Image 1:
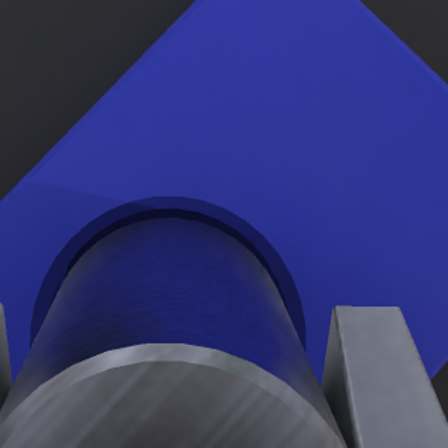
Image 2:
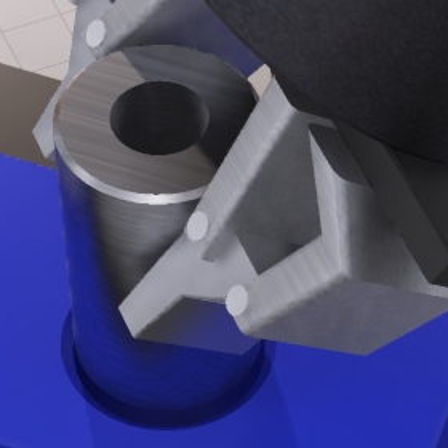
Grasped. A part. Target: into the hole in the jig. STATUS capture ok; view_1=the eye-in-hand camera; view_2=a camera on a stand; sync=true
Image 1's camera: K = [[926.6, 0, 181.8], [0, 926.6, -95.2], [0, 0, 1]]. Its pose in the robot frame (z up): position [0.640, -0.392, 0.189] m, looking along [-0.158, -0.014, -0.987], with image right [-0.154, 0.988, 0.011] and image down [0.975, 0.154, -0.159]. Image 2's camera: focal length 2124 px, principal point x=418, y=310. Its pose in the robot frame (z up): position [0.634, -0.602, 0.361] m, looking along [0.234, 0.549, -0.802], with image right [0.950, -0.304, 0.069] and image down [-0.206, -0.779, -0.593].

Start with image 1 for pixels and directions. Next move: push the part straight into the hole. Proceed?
Yes. It's lined up and straight, so slide it straight in.
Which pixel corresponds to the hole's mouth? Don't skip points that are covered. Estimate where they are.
x=168, y=339
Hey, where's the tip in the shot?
x=168, y=344
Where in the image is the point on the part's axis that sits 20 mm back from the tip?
x=167, y=398
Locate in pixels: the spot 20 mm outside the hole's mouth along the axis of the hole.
x=167, y=391
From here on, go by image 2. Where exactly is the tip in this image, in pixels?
x=168, y=332
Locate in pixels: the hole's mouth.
x=169, y=340
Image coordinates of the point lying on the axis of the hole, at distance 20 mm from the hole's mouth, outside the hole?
x=166, y=272
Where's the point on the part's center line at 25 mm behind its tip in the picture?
x=164, y=245
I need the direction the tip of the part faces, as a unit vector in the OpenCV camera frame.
[-0.07, 0.59, 0.80]
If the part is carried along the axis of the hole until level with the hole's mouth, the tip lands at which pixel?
x=168, y=340
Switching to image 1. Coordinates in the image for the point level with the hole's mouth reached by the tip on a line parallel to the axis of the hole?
x=168, y=338
